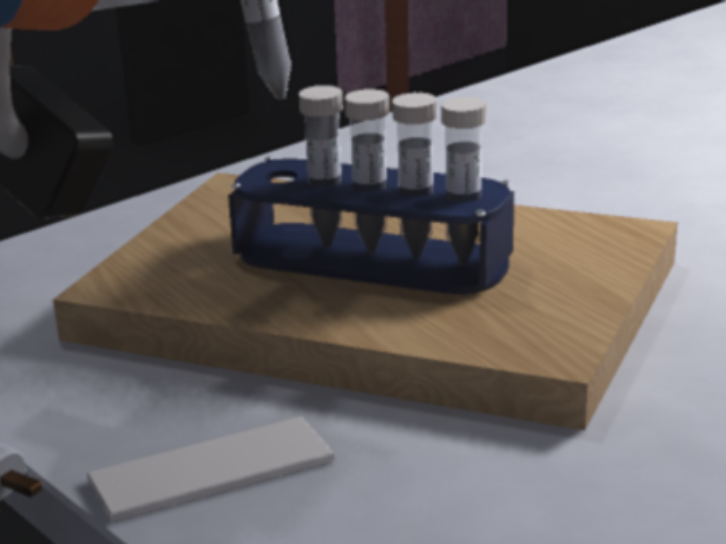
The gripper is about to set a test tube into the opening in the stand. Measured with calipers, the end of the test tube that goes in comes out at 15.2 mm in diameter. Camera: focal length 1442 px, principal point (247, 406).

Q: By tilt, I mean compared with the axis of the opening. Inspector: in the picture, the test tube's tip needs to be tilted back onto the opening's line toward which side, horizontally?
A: Left
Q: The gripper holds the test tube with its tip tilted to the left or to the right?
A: The tip is tilted to the right.
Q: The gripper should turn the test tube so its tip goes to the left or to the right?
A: So the tip goes to the left.
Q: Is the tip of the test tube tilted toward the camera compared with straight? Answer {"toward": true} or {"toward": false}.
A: {"toward": true}
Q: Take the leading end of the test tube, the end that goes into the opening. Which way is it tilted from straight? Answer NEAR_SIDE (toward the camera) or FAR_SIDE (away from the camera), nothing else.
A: NEAR_SIDE
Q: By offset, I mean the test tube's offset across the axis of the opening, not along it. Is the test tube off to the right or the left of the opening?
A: It's off to the right.
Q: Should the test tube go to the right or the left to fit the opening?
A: It should go to the left.
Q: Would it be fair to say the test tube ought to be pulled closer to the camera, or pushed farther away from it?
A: pulled
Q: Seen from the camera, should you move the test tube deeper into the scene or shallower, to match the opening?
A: Shallower
